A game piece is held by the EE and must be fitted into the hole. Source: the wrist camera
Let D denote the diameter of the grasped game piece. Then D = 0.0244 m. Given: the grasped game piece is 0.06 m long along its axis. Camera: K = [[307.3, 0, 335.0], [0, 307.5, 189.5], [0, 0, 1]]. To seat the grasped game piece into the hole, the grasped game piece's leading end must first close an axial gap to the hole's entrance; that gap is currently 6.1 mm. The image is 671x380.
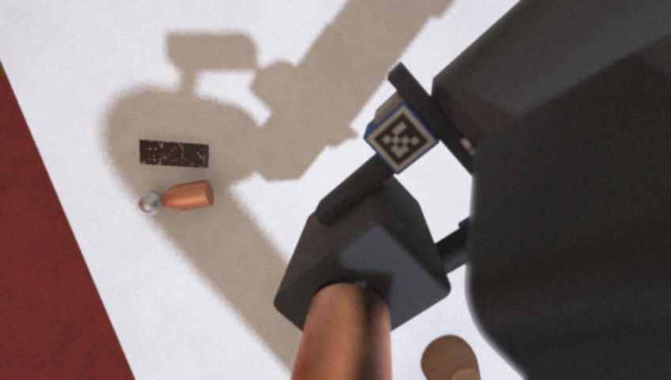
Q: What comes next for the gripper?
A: Swing the game piece's rear end 4° to the near side, pivoting on its leading end. Shift the game piece 3.8 mm to the far side. Then slide it straight in.
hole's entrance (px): (349, 309)
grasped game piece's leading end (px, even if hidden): (349, 313)
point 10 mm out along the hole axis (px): (347, 333)
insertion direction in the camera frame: [0.10, -0.36, 0.93]
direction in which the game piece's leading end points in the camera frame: [0.13, -0.42, 0.90]
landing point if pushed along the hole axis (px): (350, 300)
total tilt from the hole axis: 4°
